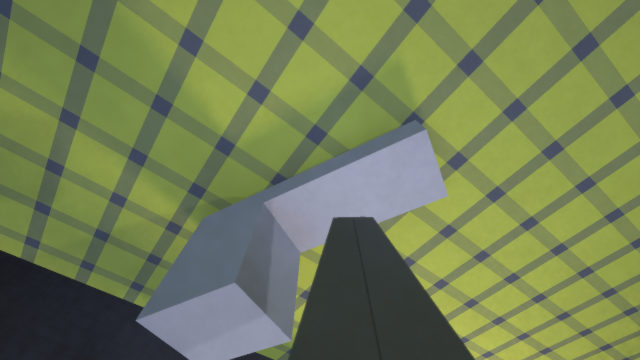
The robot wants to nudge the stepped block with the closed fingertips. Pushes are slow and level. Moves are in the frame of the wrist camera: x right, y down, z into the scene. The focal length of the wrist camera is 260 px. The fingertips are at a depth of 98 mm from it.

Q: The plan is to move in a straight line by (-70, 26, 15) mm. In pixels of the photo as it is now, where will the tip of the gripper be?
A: (186, 279)

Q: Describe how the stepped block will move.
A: It slides, and turns counterclockwise by about 35° (seen from above).

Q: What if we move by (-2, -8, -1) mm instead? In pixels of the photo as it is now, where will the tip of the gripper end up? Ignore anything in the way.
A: (347, 206)

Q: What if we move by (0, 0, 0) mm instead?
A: (351, 226)

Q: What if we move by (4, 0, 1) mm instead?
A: (362, 225)

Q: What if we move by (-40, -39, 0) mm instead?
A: (246, 124)

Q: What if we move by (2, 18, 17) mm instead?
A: (351, 261)

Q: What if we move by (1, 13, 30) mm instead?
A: (347, 242)

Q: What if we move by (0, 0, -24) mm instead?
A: (362, 241)

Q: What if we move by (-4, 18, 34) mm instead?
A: (336, 250)
